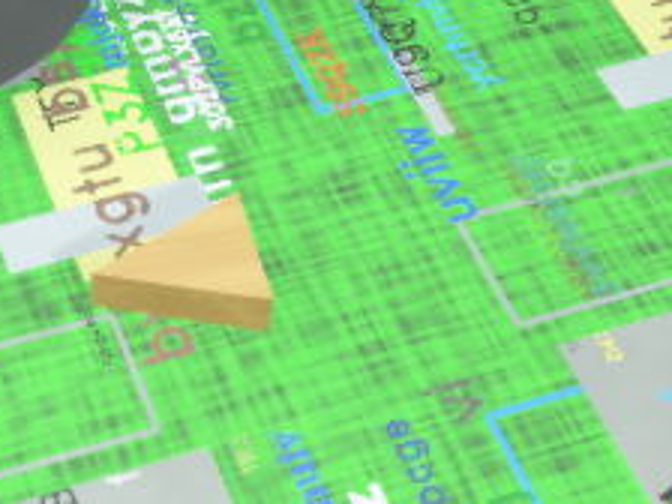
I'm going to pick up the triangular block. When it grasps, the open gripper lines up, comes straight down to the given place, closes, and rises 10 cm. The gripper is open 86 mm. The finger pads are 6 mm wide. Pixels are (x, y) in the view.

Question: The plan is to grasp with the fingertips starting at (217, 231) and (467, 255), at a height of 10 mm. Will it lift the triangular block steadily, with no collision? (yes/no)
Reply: no
